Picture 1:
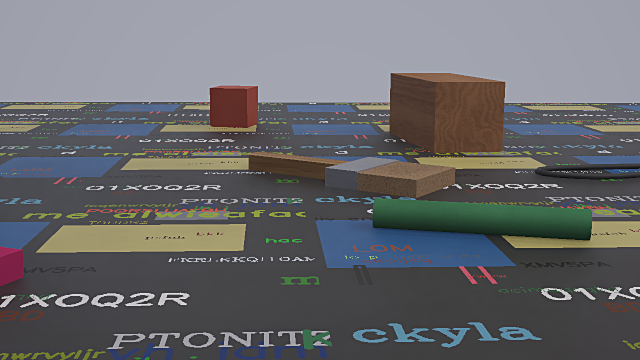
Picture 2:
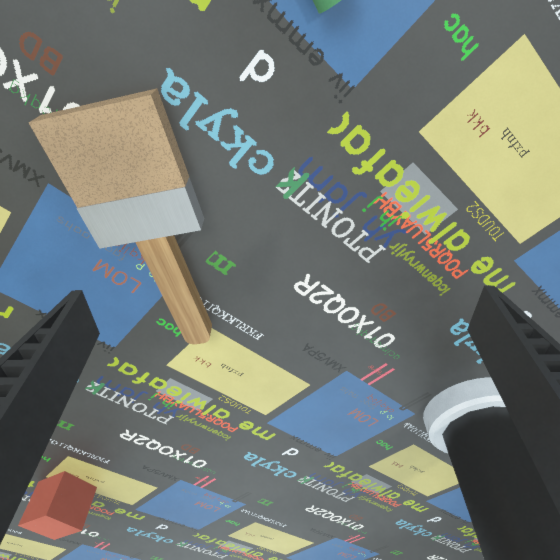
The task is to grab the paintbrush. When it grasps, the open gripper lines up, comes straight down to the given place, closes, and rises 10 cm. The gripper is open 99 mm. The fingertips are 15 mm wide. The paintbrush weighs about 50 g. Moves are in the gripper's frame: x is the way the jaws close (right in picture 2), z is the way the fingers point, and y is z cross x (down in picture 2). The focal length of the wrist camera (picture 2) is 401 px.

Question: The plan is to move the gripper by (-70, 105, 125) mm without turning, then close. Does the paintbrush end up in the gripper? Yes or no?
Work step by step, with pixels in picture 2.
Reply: Open fingertips: (103, 302) and (251, 300)
Their height above the table: 3 mm
Way in: clear.
The fingers overlap it by 9 mm from their tips.
Width at the pads: 19 mm
Once gripped, the pads press on it head-on.
Weight: about 50 g
Center of mass: (145, 219), 65 mm horizontally from the middle of where it's gripped
The pads can hold that.
Answer: Yes

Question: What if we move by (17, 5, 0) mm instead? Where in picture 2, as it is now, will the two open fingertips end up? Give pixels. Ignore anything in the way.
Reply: (161, 325) and (534, 321)

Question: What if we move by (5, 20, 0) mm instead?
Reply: (129, 364) and (472, 360)
